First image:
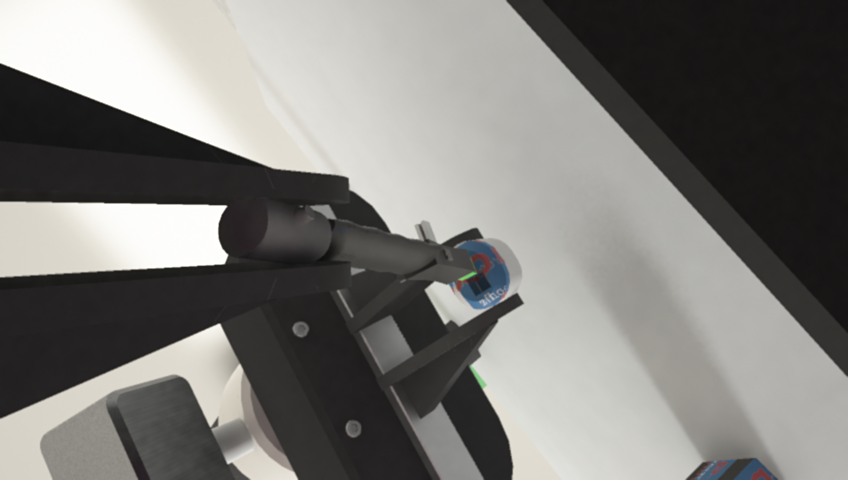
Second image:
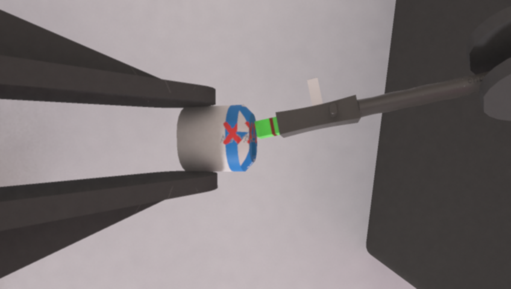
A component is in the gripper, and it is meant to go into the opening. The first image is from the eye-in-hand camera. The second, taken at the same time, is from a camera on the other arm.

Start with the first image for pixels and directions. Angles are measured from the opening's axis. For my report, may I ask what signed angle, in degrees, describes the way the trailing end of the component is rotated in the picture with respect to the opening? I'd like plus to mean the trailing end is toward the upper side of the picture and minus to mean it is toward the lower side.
+10°
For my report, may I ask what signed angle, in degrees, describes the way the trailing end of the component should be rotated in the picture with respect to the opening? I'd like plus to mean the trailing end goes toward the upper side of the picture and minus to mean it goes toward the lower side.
-10°
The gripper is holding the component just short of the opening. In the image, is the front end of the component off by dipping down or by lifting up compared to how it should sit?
down
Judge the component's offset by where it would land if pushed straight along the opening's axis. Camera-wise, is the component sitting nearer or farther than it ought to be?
farther
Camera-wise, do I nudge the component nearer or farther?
nearer
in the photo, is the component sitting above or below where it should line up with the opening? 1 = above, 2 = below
1
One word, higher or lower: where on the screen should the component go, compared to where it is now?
lower
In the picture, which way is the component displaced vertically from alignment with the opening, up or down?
Up
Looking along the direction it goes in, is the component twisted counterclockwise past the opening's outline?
No.
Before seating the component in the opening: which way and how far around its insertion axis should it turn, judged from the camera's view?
counterclockwise 6°
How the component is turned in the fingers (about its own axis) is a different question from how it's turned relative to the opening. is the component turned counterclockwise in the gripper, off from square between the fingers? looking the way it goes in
yes
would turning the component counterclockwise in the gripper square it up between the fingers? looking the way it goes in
no
